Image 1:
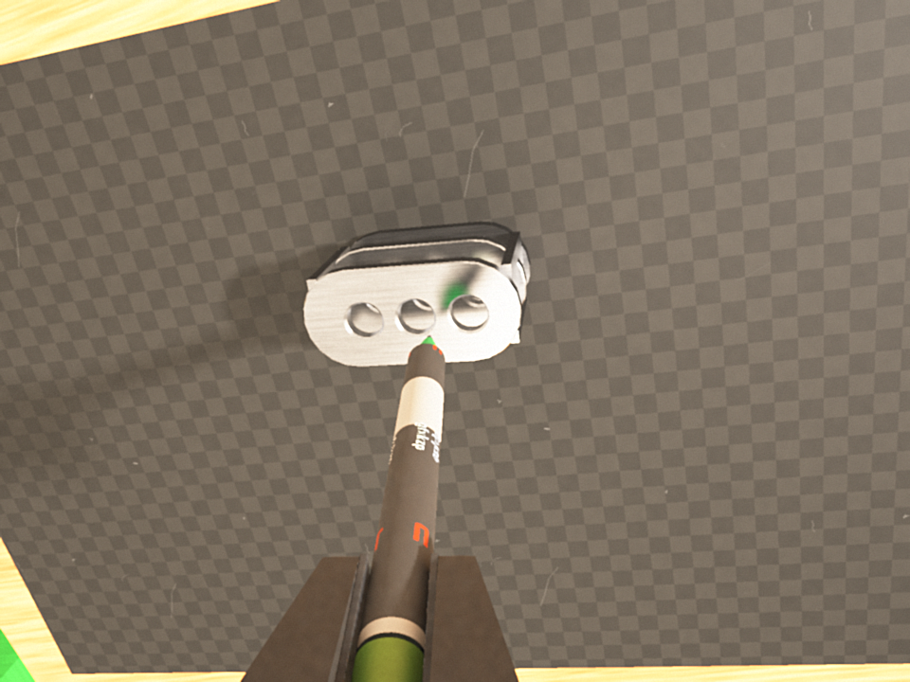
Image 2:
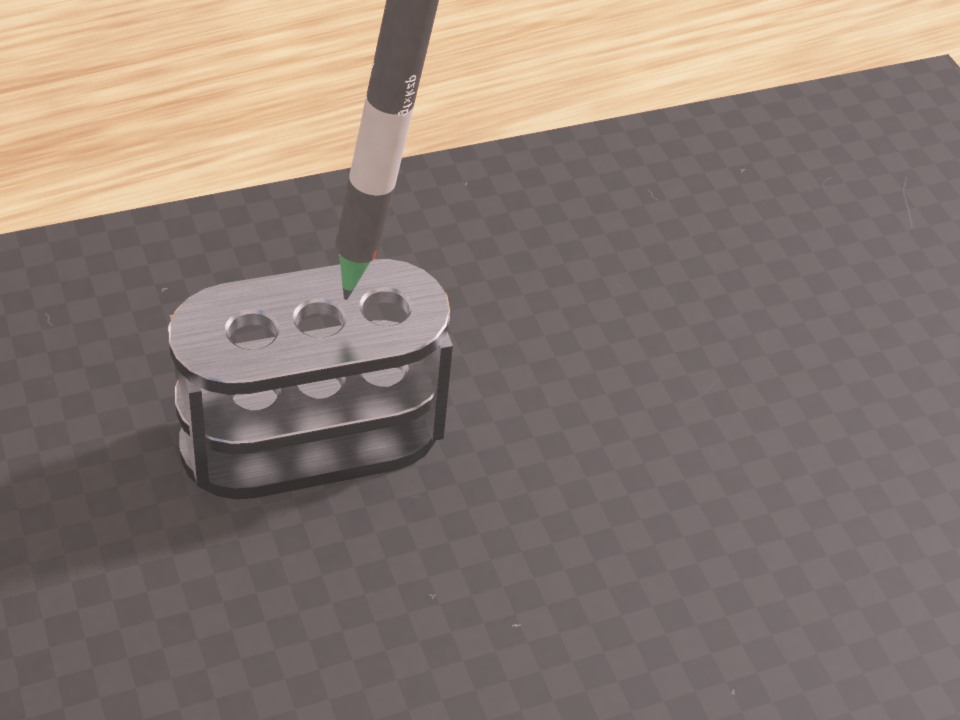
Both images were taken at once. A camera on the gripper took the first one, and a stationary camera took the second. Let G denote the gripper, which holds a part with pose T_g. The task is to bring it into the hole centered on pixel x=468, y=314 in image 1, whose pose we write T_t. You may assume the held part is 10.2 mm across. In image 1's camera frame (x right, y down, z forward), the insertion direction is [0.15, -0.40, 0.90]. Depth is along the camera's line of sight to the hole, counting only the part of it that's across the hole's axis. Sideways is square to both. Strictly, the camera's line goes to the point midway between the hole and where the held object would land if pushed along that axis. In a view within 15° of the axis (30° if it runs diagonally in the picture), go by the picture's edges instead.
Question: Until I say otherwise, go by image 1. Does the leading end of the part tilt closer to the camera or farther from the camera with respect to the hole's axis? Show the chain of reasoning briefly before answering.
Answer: If it were straight, the part would be seen about 26° from end-on
It's seen about 23° from end-on
Its rear end leans 26 - 23 = 3° closer to the camera, so its leading end points farther from the camera
Final answer: Farther
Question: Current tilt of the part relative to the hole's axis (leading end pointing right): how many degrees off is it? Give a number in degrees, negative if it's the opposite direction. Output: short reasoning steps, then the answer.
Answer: Leading end at (429, 336)
50 mm back along its center line: (419, 421)
If it were straight, that would be at (388, 423)
The difference has a component of 28.0 px right
At about 4.36 px/mm, that's 28.0 / 4.36 = 6.4 mm
Its rear end leans asin(6.4 / 50) = 7° that way, so its leading end points left
Final answer: -7
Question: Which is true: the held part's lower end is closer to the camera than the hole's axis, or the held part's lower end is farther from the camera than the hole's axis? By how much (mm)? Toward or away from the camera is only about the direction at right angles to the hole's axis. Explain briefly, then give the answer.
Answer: Image 1: leading end at (429, 336), hole at (468, 314)
Image 2: leading end at (345, 298), hole at (385, 306)
Let g be the gap along the axis, d the offset away from image 1's camera, and s the offset to the right in image 1
s ≈ -8.1 mm
In image 1 it looks 9.9 mm out along the axis: 0.4 g + 0.92 d + 0.04 s = 9.9
In image 2 it looks 1.4 mm out along the axis: 0.68 g - 0.72 d - 0.15 s = 1.4
Solving: g = 8.2 mm, d = 7.5 mm
Final answer: Farther, 7.5 mm
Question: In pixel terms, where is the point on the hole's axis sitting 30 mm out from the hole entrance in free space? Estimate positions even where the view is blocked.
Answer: (452, 357)
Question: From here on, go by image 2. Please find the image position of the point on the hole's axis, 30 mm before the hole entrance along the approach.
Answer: (390, 216)
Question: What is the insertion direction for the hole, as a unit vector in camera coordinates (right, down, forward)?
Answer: [-0.08, 0.66, 0.75]
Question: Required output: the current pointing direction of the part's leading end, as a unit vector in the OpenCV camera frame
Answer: [-0.22, 0.67, 0.71]
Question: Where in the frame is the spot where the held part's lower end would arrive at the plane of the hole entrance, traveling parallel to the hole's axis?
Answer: (345, 322)
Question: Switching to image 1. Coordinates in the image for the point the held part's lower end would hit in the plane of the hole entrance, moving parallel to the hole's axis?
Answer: (434, 325)
